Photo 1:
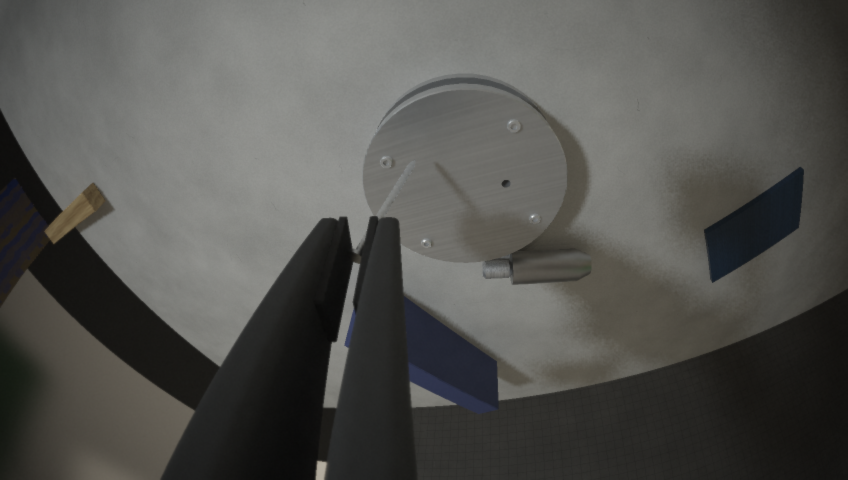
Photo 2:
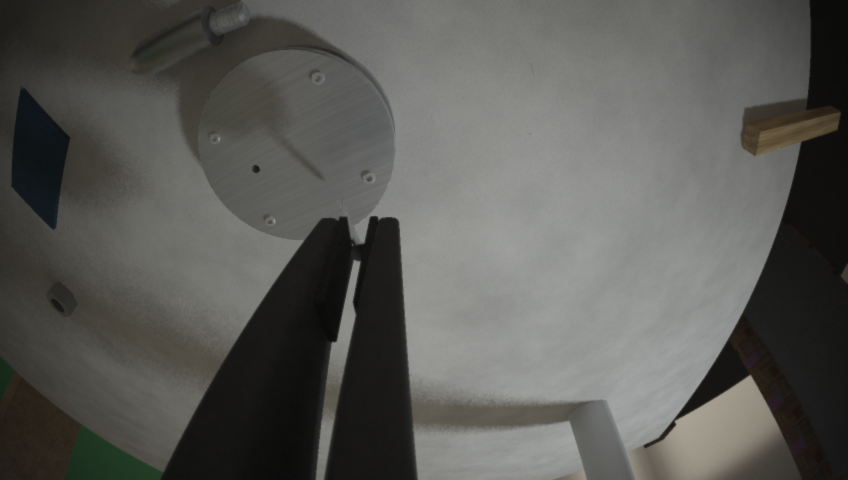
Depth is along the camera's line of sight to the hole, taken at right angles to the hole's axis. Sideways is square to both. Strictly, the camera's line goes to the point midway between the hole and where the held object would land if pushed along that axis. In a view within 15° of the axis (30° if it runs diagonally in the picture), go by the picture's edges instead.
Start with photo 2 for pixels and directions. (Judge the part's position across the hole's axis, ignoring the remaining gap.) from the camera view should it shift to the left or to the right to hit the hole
to the left

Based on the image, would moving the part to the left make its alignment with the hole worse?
No

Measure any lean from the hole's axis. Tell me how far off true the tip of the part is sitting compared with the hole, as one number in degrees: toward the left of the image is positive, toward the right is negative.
8°

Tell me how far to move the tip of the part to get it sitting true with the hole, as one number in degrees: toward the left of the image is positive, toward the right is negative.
-8°

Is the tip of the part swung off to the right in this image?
No.

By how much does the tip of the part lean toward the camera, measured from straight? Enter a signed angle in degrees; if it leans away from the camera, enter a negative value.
-17°
